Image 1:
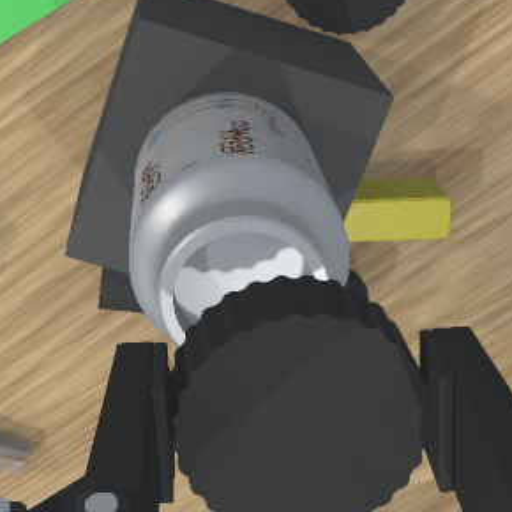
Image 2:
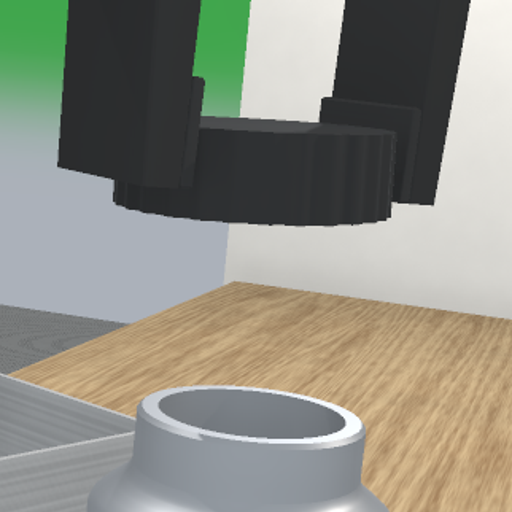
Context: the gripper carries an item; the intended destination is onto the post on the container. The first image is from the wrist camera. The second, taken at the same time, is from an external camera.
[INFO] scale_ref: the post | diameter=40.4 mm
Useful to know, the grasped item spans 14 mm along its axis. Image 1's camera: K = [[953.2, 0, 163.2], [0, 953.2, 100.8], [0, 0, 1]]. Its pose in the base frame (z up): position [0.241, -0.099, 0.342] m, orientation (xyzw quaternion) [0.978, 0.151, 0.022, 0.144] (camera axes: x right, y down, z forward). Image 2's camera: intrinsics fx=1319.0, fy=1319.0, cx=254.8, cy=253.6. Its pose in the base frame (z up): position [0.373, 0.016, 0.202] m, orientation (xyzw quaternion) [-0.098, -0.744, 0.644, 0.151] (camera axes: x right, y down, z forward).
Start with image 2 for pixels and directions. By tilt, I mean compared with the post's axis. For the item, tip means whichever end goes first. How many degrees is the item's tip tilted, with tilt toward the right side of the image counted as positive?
2°
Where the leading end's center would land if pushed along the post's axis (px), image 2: (231, 416)
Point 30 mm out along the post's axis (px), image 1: (257, 371)
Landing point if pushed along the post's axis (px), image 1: (269, 292)
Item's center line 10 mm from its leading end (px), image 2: (255, 148)
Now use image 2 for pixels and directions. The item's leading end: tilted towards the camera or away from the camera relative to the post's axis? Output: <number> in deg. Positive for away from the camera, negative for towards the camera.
1
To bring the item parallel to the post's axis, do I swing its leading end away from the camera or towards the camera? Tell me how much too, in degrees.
Towards, 1 deg
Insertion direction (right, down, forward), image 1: [0.00, -0.29, 0.96]
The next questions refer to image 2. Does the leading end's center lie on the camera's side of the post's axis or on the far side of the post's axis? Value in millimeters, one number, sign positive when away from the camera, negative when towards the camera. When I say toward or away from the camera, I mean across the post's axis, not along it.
-5
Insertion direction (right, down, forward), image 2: [-0.10, 0.99, 0.13]
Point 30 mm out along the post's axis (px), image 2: (269, 243)
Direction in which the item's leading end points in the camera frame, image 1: [-0.04, -0.30, 0.95]
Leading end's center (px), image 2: (252, 207)
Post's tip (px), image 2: (252, 412)
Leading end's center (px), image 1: (289, 383)
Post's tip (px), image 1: (245, 298)
